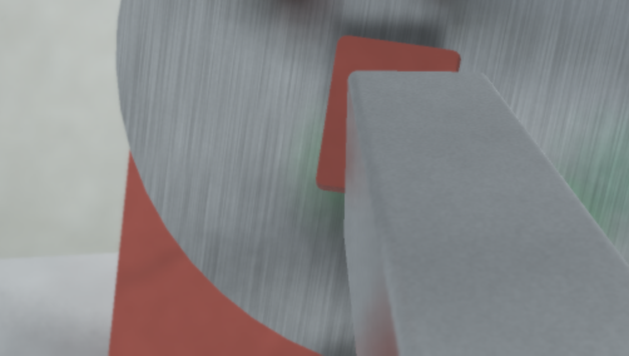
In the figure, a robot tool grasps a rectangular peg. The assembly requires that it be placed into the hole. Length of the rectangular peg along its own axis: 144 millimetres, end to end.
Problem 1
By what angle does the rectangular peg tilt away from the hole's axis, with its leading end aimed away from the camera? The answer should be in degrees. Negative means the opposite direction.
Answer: 0
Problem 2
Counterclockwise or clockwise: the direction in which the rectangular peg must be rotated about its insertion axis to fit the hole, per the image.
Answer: clockwise
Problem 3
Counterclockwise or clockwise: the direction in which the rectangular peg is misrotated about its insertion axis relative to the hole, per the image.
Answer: counterclockwise
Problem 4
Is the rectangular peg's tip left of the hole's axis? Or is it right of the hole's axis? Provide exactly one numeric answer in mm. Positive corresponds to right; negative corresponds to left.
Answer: 4
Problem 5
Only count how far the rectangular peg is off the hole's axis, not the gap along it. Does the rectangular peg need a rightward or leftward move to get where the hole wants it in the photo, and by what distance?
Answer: Leftward, 4 mm
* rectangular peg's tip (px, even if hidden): [413, 158]
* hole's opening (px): [386, 121]
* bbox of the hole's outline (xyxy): [314, 34, 462, 205]
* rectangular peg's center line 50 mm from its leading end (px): [448, 259]
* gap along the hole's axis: 28 mm
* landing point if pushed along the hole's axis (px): [400, 119]
